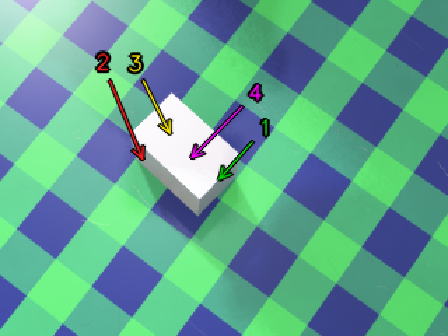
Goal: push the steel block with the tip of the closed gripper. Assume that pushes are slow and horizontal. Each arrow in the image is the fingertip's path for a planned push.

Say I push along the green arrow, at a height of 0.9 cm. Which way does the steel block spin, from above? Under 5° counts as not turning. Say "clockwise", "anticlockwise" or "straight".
clockwise
